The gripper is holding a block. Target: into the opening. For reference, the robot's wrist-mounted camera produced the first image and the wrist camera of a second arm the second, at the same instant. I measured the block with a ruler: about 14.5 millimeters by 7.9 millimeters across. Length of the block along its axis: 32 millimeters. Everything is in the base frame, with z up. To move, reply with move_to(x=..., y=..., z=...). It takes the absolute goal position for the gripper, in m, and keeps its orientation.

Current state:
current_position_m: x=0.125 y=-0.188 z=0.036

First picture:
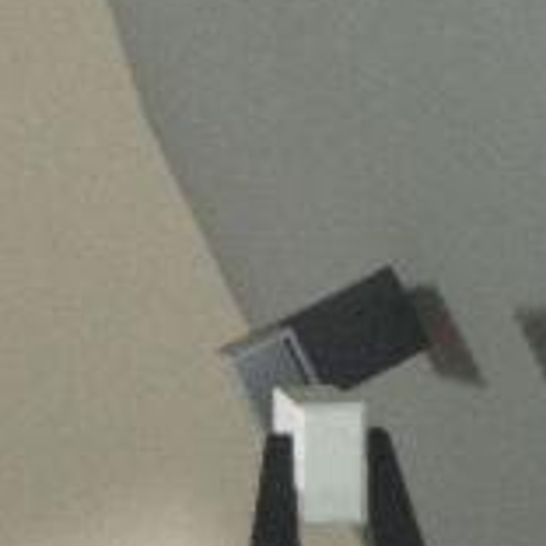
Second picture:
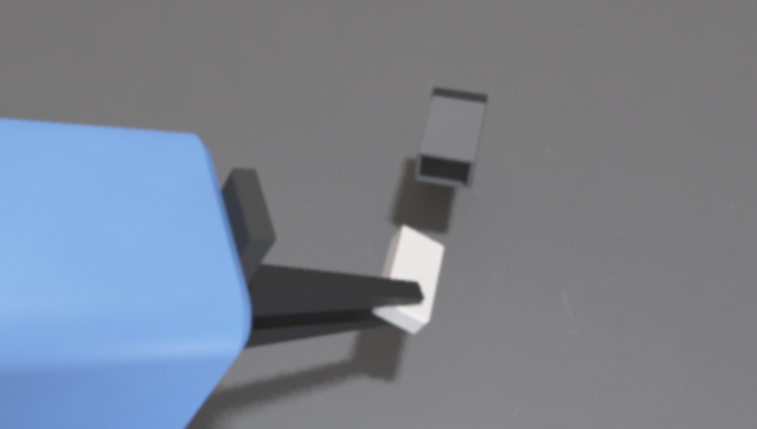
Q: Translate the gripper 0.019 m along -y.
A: move_to(x=0.125, y=-0.207, z=0.036)
